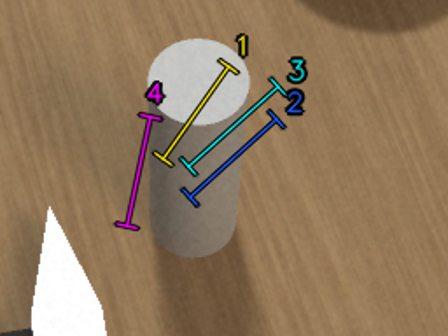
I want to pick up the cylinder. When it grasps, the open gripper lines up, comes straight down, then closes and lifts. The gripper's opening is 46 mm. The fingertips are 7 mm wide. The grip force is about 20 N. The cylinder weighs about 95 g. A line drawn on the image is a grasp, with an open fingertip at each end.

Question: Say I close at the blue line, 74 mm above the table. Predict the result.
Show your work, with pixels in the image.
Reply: Open fingertips: (190, 197) and (276, 119)
Way in: clear.
The fingers overlap it by 32 mm from their tips.
They meet a corner or a slope.
That's too steep for friction to hold.
Answer: It slips out as the fingers close.
